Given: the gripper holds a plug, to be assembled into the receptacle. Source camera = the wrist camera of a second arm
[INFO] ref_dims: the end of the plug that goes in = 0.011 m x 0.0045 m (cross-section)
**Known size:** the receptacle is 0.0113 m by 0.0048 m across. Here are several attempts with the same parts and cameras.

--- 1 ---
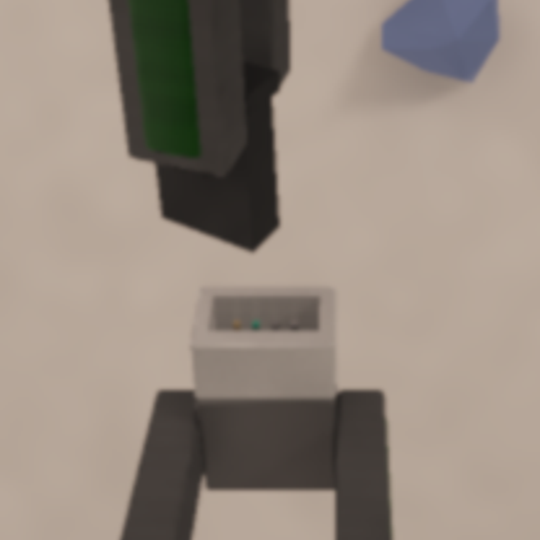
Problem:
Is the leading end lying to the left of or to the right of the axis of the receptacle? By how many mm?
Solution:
Left, 3.8 mm
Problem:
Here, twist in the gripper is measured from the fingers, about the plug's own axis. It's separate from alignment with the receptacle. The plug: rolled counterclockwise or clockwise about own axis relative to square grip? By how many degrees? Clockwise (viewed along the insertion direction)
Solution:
Clockwise, 15 degrees

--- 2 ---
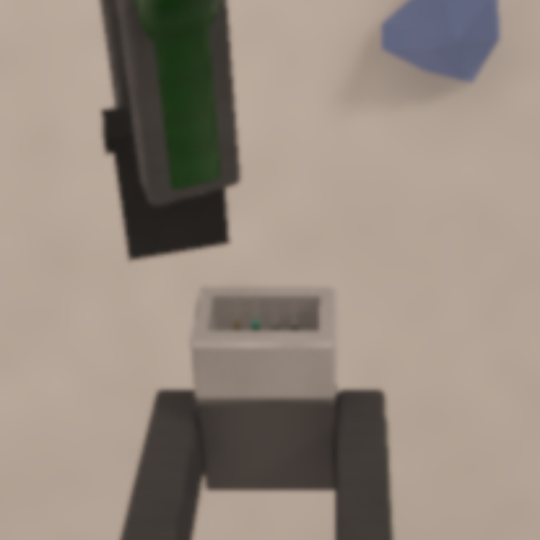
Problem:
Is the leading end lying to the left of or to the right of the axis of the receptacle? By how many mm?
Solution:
Left, 8.5 mm
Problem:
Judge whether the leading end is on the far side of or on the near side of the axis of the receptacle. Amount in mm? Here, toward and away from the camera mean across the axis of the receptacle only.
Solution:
Far side, 11.8 mm
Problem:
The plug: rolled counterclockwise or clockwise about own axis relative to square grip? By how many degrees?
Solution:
Clockwise, 9 degrees

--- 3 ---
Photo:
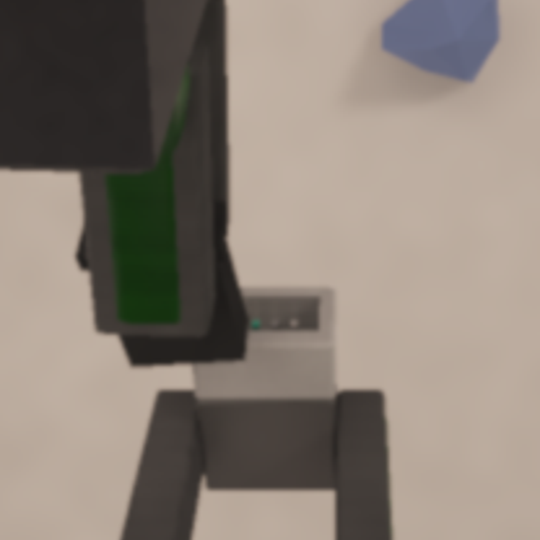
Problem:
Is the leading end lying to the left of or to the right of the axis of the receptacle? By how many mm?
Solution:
Left, 7.5 mm
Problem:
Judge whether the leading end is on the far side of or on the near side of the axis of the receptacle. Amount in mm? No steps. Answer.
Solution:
Near side, 4.7 mm
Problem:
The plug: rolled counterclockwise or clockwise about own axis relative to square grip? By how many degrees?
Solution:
Clockwise, 1 degree

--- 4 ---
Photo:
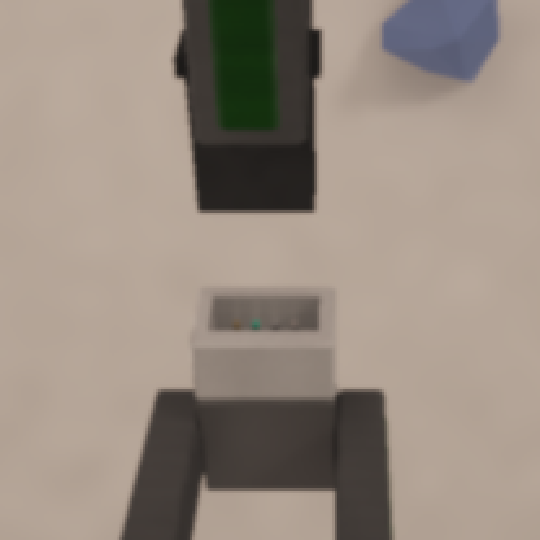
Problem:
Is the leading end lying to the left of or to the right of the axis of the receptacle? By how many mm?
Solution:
0.0 mm
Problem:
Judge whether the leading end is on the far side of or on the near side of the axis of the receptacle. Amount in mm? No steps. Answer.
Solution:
Near side, 0.1 mm
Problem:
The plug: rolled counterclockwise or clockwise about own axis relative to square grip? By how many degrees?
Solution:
0 degrees

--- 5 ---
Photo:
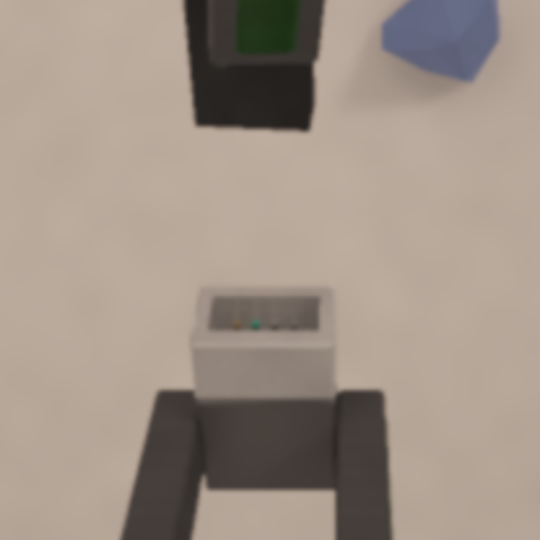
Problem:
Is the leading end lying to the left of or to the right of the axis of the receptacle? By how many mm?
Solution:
Right, 0.3 mm
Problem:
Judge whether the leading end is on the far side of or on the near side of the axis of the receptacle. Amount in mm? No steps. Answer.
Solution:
Far side, 4.2 mm

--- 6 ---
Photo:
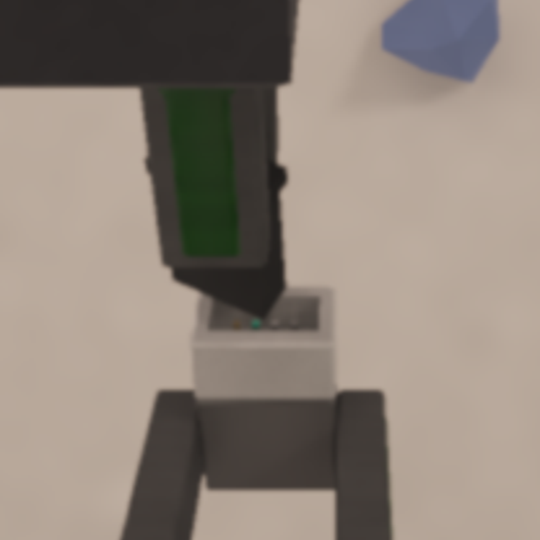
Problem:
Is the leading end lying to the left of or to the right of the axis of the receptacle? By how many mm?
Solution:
Left, 3.4 mm
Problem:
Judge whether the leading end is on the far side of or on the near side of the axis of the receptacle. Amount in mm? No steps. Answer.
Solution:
Far side, 1.5 mm
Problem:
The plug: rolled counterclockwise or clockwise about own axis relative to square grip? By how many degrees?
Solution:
Clockwise, 27 degrees

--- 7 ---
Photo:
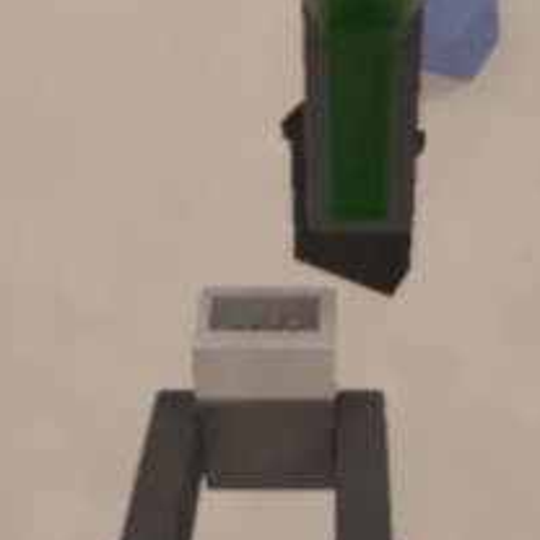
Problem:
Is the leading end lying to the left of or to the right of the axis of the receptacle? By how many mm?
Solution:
Right, 9.1 mm
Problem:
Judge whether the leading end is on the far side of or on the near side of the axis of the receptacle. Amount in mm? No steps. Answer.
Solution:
Far side, 0.1 mm
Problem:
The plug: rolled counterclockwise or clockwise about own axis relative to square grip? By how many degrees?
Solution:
Clockwise, 28 degrees

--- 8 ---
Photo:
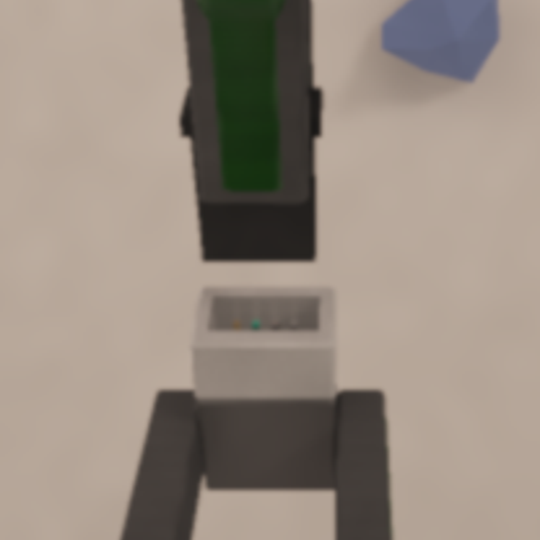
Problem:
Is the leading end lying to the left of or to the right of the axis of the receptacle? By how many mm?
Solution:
0.0 mm
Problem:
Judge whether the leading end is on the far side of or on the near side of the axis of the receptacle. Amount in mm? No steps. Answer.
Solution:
0.0 mm
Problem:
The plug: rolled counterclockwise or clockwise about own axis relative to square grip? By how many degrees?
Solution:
0 degrees
